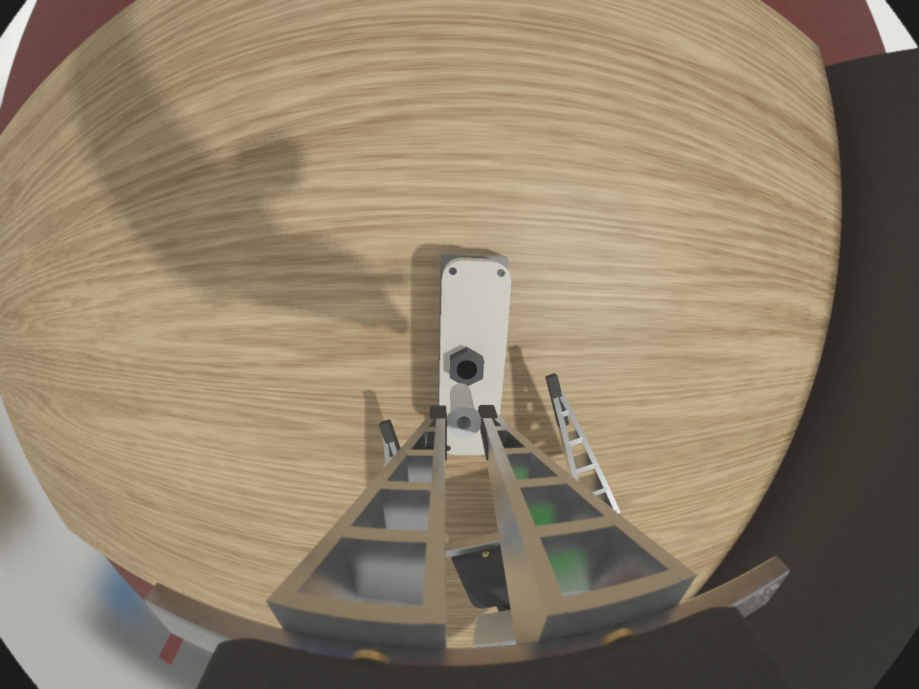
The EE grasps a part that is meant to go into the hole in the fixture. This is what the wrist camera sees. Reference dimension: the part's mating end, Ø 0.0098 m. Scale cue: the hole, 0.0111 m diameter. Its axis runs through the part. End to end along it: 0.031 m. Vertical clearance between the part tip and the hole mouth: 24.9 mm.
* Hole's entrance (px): [466, 369]
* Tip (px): [460, 393]
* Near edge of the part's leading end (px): [459, 383]
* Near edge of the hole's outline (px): [466, 360]
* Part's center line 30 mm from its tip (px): [463, 421]
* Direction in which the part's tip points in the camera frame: [-0.03, -0.21, 0.98]
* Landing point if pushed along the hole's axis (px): [459, 371]
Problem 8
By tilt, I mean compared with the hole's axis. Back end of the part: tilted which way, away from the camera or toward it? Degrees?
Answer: Toward the camera, 6°
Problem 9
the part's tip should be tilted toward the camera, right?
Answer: yes
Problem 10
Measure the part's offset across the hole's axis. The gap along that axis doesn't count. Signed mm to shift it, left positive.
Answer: -4 mm
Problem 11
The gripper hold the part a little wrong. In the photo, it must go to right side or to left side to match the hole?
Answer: Right side
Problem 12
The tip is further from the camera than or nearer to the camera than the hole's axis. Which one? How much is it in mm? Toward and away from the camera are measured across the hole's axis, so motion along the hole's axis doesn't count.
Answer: Further, 1 mm
